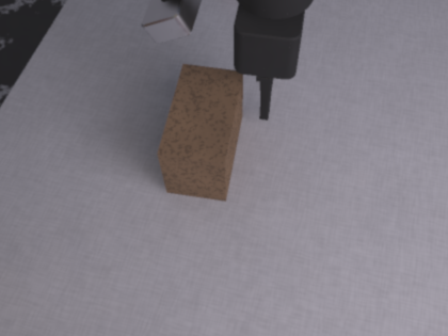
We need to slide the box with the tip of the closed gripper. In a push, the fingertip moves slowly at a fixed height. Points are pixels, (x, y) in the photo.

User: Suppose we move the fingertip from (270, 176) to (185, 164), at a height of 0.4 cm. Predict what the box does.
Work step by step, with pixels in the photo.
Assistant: In the photo, it goes mostly left.
The center of mass is at (204, 132). Projected to the push's height, it's at (206, 150).
The push's line passes below the center of mass.
Pushing left, below the center of mass, turns it clockwise.
Answer: It slides, and turns clockwise by about 30° (seen from above).
